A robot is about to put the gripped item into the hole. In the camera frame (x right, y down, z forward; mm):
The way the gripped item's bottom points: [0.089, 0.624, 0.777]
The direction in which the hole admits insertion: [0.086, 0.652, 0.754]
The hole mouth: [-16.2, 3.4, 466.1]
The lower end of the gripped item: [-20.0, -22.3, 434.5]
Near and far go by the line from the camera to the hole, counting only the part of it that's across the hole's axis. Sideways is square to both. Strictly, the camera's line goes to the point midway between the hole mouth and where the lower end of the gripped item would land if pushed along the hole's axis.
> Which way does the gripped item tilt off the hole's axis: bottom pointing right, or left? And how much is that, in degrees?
0 deg
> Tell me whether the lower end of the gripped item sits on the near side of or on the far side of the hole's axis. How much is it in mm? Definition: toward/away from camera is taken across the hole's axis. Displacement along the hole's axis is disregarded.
near side, 1.1 mm
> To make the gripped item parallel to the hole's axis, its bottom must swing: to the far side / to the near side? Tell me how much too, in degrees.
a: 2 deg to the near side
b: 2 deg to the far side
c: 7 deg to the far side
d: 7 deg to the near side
a
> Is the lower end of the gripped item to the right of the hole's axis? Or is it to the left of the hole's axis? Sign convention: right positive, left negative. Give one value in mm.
-0.4
